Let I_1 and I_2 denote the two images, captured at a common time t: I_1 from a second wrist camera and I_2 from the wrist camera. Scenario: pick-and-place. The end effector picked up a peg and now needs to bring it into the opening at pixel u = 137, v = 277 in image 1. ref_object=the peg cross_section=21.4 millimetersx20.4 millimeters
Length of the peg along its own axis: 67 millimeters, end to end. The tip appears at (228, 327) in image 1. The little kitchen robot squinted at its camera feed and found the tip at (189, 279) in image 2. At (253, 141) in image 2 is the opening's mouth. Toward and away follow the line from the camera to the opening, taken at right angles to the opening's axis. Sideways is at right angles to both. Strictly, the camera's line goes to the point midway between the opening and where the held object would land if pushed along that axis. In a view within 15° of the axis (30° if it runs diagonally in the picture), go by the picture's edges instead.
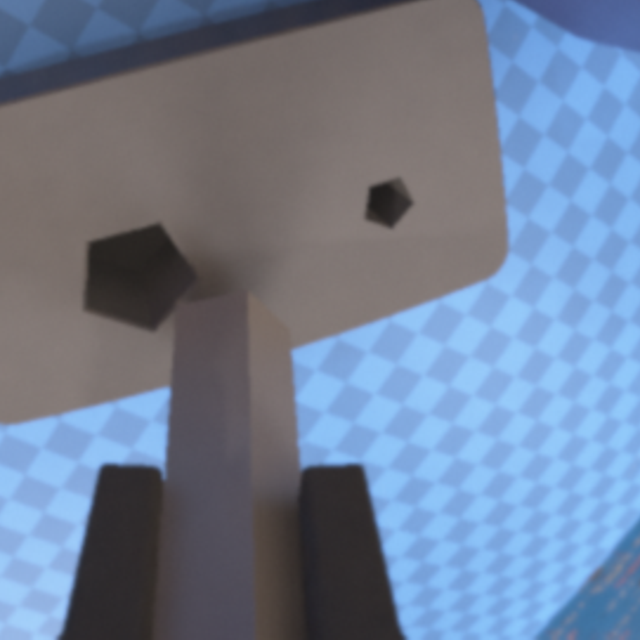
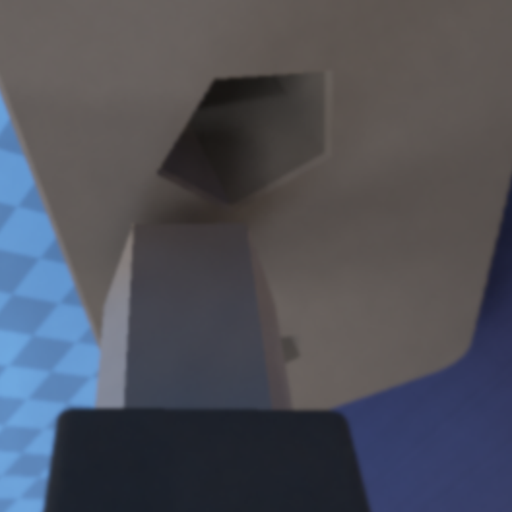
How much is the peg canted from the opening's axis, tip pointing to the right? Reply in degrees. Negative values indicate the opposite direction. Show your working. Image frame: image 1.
Tip at (228, 327)
50 mm back along its center line: (227, 577)
If it were straight, that would be at (311, 507)
The difference has a component of 104.5 px to the left
At about 7.49 px/mm, that's 104.5 / 7.49 = 14.0 mm
Its rear end leans asin(14.0 / 50) = 16° that way, so its tip points to the right
Answer: 16
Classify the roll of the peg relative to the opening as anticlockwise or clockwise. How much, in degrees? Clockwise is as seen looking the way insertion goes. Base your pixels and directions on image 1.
anticlockwise, 8°
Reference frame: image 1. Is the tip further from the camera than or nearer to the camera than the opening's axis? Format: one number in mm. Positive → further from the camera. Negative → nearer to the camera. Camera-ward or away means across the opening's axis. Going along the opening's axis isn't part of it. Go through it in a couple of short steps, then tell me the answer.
Image 1: tip at (228, 327), opening at (137, 277)
Image 2: tip at (189, 279), opening at (253, 141)
Let g be the gap along the axis, d the offset away from image 1's camera, and s the offset to the right in image 1
s ≈ 12.8 mm
In image 1 it looks 12.9 mm out along the axis: 0.44 g + 0.89 d - 0.09 s = 12.9
In image 2 it looks 11.2 mm out along the axis: 0.75 g - 0.15 d + 0.64 s = 11.2
Solving: g = 6.5 mm, d = 12.6 mm
Answer: 12.6
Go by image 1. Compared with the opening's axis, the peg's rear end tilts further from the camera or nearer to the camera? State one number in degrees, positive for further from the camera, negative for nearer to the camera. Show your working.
If it were straight, the peg would be seen about 32° from end-on
It's seen about 47° from end-on
Its rear end leans 47 - 32 = 15° further from the camera, so its tip points nearer to the camera
Answer: 15
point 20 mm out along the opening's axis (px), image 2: (325, 268)
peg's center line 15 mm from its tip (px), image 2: (192, 367)
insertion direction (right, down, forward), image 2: [-0.27, -0.69, 0.67]
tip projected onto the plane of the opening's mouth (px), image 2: (173, 241)
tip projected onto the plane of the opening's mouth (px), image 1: (221, 311)
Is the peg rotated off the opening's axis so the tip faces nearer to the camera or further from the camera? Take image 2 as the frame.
further
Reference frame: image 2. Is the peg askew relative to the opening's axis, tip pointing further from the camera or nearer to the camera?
further
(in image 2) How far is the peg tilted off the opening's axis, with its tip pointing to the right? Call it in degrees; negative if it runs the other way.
11
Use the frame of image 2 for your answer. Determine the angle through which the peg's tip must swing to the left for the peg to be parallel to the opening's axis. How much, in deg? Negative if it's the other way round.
11
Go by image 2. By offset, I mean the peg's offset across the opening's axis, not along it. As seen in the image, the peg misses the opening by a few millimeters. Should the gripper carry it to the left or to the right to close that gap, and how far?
To the right, 14.2 mm
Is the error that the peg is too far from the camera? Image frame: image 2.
Yes
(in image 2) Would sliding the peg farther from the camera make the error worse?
Yes
